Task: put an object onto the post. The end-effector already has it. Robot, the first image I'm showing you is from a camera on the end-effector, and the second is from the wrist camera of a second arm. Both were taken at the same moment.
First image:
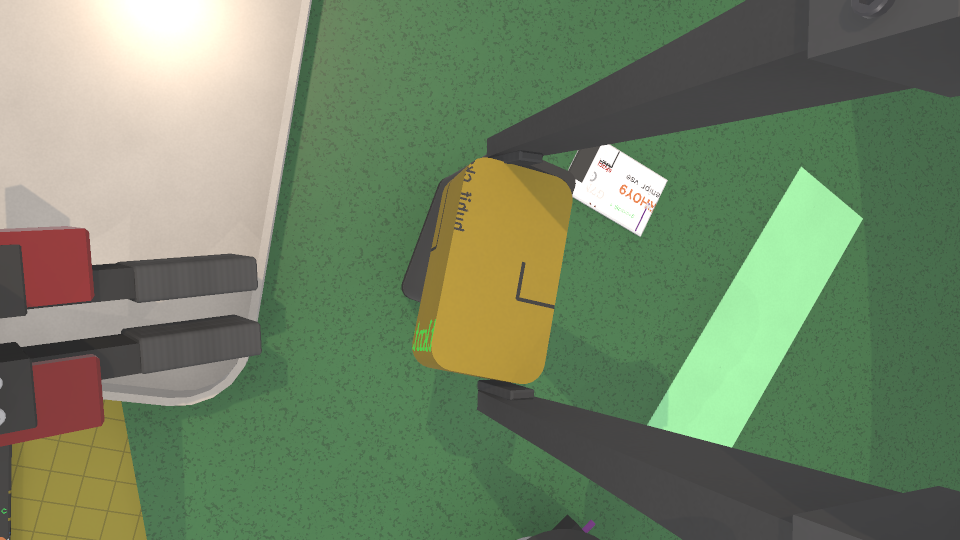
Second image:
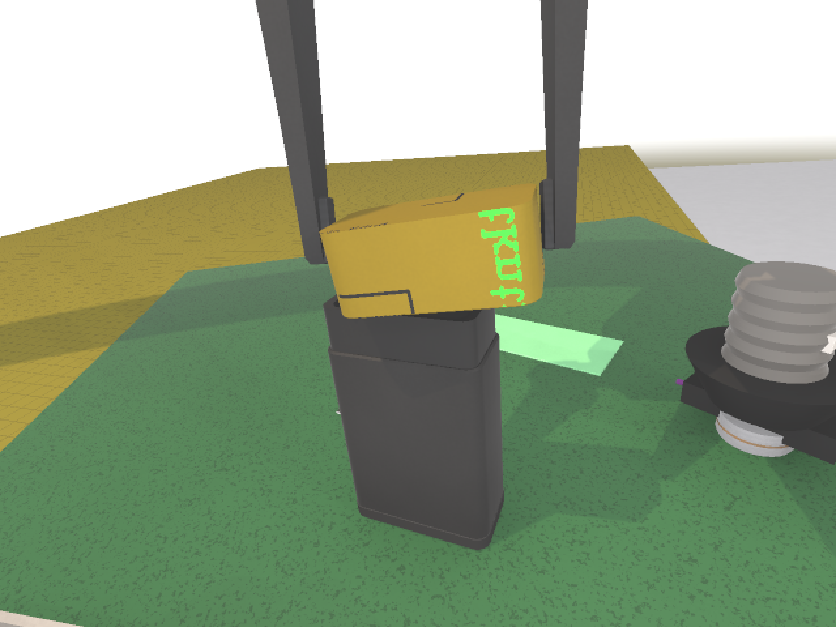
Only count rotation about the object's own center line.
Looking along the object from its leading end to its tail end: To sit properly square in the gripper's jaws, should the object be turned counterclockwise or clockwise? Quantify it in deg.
clockwise, 11°
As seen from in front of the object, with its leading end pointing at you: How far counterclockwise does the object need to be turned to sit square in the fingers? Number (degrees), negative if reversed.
-11
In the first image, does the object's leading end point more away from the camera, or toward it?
away
